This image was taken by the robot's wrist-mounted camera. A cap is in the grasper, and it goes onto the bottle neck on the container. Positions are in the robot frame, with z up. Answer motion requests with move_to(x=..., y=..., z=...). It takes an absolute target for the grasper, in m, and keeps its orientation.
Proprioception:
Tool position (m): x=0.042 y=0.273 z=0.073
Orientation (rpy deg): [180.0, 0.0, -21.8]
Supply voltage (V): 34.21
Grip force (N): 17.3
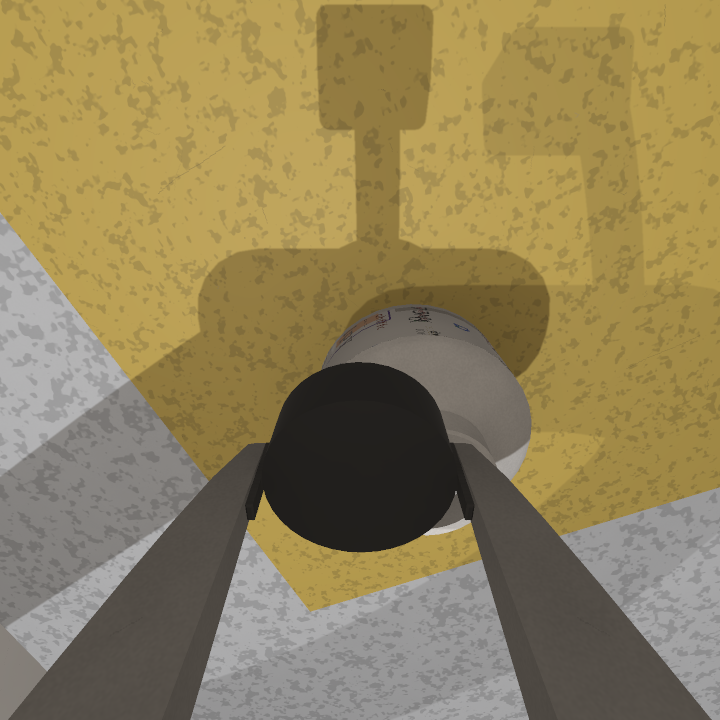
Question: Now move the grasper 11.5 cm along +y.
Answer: move_to(x=0.042, y=0.388, z=0.073)
